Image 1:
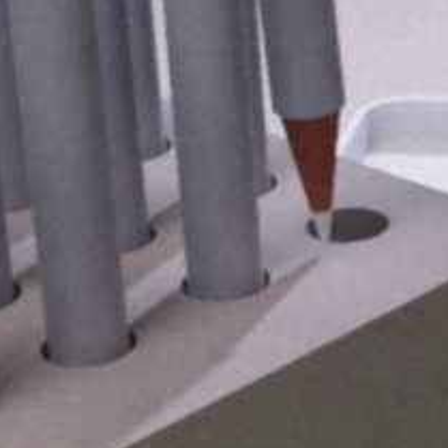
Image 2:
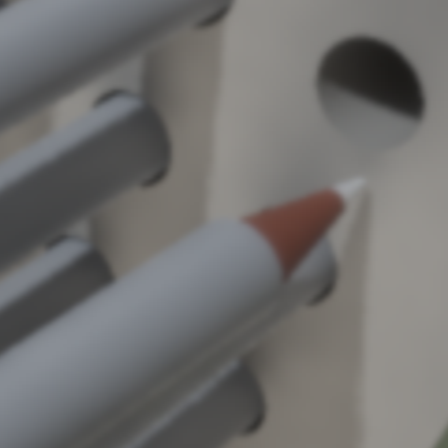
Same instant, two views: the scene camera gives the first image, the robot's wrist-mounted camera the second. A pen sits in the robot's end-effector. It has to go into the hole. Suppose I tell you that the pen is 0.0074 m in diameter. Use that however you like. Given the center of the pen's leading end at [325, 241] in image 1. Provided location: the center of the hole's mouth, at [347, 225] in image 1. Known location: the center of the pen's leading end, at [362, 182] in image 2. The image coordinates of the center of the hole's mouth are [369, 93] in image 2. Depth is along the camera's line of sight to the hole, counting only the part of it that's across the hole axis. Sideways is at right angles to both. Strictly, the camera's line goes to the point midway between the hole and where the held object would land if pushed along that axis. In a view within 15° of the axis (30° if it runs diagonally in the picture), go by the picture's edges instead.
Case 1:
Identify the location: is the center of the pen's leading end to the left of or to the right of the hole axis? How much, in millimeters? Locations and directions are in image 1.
2 mm left

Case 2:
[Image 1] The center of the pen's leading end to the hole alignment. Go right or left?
Right

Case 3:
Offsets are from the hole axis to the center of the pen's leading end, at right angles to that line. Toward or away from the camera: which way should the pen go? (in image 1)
Away from the camera

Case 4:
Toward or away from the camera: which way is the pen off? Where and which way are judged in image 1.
Toward the camera

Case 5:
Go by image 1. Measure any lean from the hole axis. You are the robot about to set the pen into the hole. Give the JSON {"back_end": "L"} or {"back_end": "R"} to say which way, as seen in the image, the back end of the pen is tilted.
{"back_end": "L"}

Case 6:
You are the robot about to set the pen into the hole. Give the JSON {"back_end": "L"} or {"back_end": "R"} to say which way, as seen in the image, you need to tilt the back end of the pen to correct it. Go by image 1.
{"back_end": "R"}
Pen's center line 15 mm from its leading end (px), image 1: [309, 105]
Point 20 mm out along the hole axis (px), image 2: [207, 204]
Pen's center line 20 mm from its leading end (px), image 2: [191, 299]
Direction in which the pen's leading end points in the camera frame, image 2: [0.71, -0.43, 0.56]
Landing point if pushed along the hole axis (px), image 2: [369, 176]
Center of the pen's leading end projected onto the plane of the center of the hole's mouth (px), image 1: [325, 251]

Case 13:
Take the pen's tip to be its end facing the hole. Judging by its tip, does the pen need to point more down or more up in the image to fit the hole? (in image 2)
up

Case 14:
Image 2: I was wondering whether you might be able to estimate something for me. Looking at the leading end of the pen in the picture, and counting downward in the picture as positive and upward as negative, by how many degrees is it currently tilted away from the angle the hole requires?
+2°

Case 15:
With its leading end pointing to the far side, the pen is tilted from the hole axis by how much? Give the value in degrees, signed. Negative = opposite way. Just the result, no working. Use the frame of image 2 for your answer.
-2
